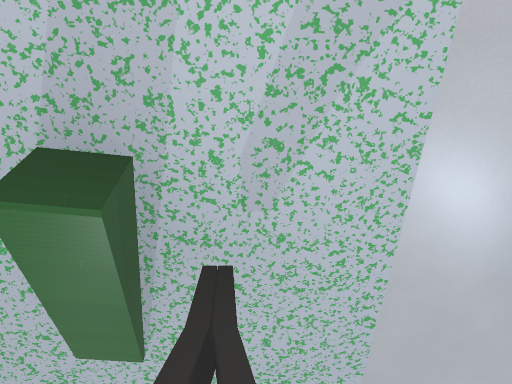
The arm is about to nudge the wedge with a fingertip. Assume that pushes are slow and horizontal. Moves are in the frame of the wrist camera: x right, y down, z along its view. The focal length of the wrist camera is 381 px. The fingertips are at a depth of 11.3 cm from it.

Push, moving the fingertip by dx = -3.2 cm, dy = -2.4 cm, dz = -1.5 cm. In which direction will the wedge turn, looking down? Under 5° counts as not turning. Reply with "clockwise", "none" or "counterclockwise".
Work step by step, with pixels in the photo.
The push goes from [219, 289] to [89, 211].
In the photo, it goes mostly left.
The center of mass is at [87, 263]. Projected to the push's height, it's at [78, 279].
The push's line passes above the center of mass.
Pushing left, above the center of mass, turns it counterclockwise.
Answer: counterclockwise

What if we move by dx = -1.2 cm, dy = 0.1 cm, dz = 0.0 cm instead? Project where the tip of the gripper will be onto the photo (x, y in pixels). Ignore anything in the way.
[178, 292]

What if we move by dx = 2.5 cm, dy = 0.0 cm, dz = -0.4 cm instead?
[307, 293]
